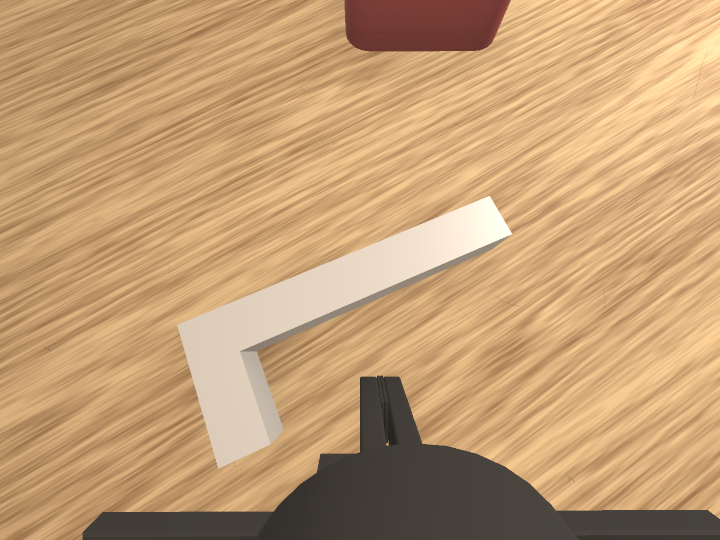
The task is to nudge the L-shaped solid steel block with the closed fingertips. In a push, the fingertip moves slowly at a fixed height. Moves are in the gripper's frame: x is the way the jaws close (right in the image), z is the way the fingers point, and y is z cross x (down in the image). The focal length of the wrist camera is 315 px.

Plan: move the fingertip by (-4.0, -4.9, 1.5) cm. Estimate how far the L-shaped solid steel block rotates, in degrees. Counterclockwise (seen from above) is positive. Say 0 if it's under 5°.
-17
